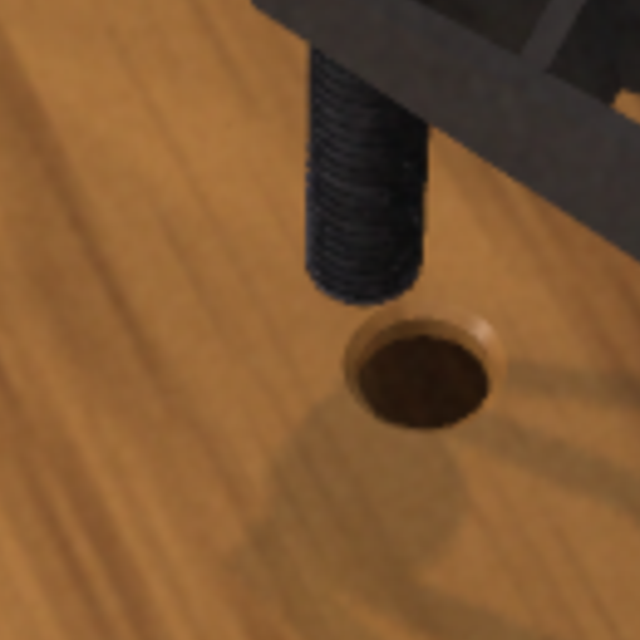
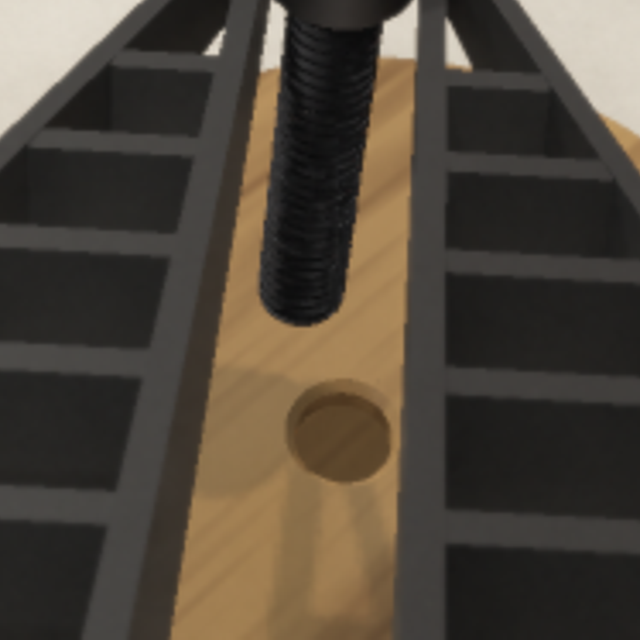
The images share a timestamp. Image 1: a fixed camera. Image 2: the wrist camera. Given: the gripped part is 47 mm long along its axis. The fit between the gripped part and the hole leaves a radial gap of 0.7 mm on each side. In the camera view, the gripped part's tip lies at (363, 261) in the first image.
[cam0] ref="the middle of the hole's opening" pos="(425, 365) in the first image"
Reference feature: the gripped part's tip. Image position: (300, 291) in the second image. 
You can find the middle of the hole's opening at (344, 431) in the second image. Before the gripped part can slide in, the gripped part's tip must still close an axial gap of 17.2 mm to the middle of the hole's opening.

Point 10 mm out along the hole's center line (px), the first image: (429, 277)
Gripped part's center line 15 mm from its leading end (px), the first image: (369, 117)
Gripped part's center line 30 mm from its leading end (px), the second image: (329, 59)
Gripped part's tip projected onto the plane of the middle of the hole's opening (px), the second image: (286, 403)
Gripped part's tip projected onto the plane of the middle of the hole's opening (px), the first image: (358, 413)
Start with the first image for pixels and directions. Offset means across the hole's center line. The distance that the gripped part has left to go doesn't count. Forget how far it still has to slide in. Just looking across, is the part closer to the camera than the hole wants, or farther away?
closer
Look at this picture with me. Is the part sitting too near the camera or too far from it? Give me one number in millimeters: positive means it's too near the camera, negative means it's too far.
+4 mm
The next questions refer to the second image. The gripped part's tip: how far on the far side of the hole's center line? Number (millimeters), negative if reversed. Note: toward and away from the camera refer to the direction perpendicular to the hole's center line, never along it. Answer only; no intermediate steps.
2
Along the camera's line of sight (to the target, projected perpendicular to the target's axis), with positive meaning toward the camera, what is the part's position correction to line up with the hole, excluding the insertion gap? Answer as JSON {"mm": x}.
{"mm": 2}
